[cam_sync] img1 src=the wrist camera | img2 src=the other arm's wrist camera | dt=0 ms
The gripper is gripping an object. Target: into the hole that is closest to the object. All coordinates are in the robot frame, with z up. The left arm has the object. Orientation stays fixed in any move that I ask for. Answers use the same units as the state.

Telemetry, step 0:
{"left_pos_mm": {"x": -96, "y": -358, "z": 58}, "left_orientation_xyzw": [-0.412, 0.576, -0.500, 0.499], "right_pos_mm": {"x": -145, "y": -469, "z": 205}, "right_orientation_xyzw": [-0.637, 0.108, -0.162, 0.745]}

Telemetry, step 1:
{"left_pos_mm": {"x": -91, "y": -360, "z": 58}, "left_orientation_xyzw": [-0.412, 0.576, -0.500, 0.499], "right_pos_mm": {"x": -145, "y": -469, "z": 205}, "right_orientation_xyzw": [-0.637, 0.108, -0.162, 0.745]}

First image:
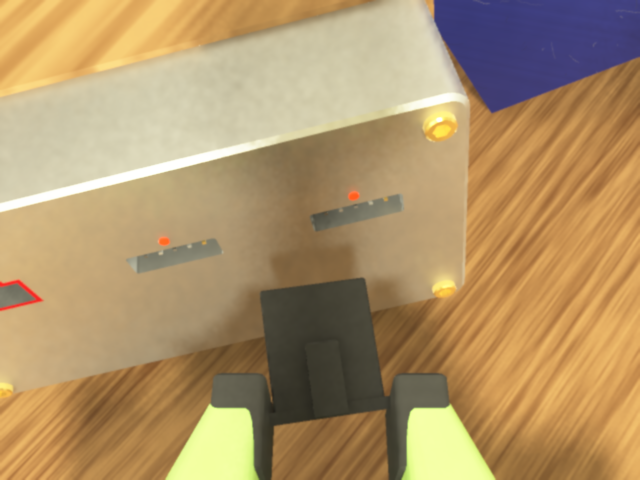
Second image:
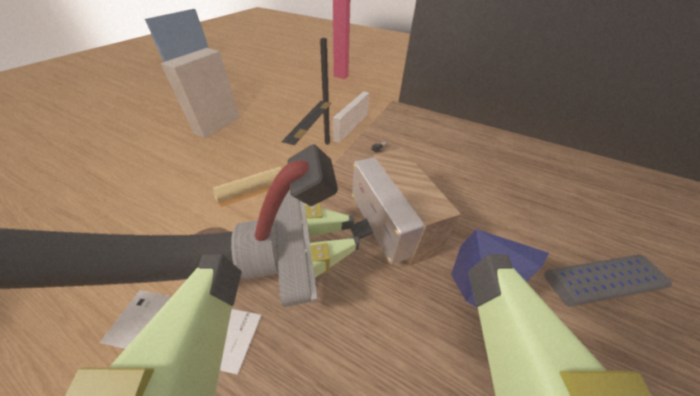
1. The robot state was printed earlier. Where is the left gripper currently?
{"x": -91, "y": -360, "z": 58}
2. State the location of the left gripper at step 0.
{"x": -96, "y": -358, "z": 58}
